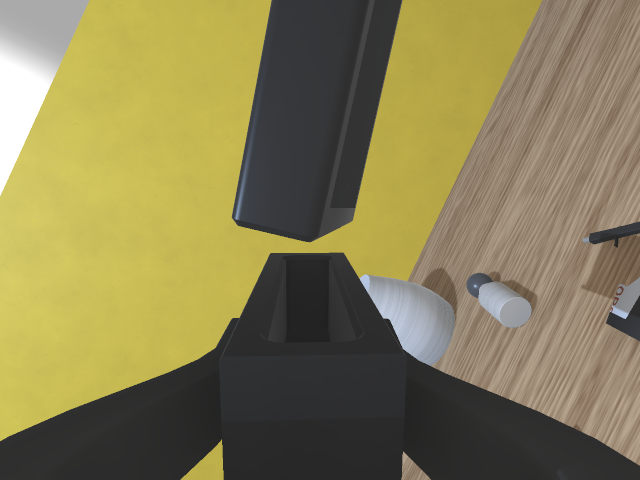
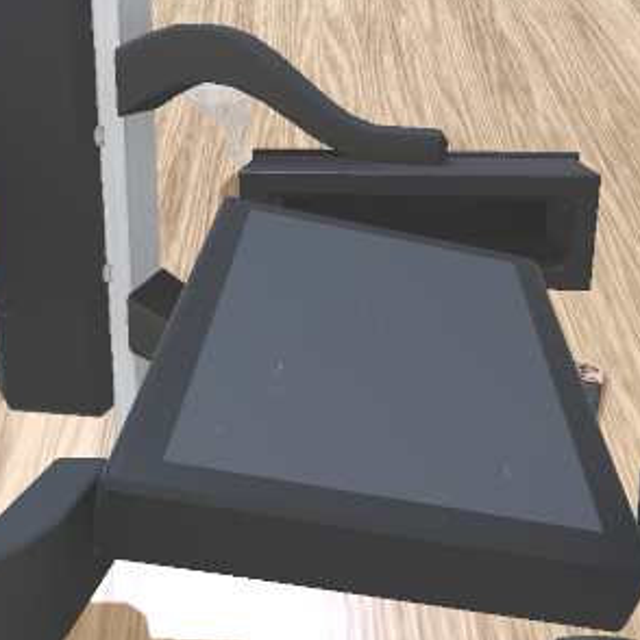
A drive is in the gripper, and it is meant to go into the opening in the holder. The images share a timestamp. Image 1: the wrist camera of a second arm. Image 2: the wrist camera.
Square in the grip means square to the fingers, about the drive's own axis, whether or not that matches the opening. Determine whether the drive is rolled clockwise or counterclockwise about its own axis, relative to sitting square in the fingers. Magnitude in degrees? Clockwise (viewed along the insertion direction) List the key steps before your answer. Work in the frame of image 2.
Across its leading end, its midline runs from (223, 222) to (525, 283)
Square in the fingers, that would run from (223, 254) to (532, 251)
So it's rolled about 13° clockwise
=> 13 degrees clockwise

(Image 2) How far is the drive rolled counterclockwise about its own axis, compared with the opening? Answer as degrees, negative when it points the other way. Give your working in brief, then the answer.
Across its leading end, its midline runs from (223, 222) to (525, 283)
Matched to the opening, that would run from (222, 252) to (531, 254)
So it's rolled about 12° clockwise
=> -12

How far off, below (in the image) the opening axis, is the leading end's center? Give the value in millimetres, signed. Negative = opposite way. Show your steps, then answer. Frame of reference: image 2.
Leading end at (378, 253), opening at (418, 232)
Gap along the axis ≈ 16.2 mm
Pushed straight in, it lands at (378, 236)
Its miss has a component of 3.5 px down in the image
Scale that way ≈ 4.2 px/mm
Offset = 3.5 / 4.2 = 0.8 mm
=> 0.8

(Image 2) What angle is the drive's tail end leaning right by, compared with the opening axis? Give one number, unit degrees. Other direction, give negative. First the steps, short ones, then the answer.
Leading end at (378, 253)
50 mm back along its center line: (378, 393)
If it were straight, that would be at (373, 335)
The difference has a component of 4.4 px right
At about 6.44 px/mm, that's 4.4 / 6.44 = 0.7 mm
Its tail end leans asin(0.7 / 50) = 1° that way, so its leading end points left
=> 1

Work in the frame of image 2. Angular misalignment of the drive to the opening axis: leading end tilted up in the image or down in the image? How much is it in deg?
12 degrees up

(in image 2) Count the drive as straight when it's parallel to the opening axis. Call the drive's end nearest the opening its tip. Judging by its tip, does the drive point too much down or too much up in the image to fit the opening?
up
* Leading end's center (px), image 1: (314, 223)
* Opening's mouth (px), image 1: (309, 282)
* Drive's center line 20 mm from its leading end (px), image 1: (333, 134)
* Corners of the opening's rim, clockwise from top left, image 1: (285, 255), (328, 255), (359, 338), (266, 339)
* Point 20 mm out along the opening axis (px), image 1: (309, 204)
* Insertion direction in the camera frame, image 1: [0.00, 0.99, 0.15]
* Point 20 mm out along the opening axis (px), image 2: (422, 254)
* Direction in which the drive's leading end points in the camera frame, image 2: [-0.01, -0.50, 0.87]
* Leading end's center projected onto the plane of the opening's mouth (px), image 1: (313, 292)

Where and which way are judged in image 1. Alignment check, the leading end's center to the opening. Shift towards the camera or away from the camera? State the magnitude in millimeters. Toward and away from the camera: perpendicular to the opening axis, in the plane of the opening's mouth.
9.2 mm away

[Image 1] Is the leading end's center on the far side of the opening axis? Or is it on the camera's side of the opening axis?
Camera's side
